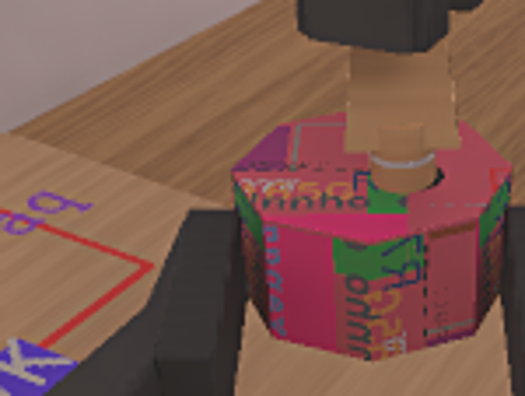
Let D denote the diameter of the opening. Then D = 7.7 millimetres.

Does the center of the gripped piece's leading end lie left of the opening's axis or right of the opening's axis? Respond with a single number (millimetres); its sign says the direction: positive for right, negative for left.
-0.9
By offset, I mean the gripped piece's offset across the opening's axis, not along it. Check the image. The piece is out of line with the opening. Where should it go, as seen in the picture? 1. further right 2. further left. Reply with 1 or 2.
1
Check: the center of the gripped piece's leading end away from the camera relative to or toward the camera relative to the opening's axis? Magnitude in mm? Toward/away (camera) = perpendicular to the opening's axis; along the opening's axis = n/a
toward, 6.6 mm
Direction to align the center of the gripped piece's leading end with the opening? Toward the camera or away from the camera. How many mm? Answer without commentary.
away, 6.6 mm
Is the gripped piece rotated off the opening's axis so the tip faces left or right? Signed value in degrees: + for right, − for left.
1
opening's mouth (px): (411, 175)
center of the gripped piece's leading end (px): (403, 176)
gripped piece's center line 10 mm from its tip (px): (400, 97)
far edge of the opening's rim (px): (411, 159)
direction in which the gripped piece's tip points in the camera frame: [0.03, 0.83, 0.56]
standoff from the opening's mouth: 3.5 mm
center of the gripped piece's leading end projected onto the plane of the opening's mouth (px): (403, 204)
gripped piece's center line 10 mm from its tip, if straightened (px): (402, 94)
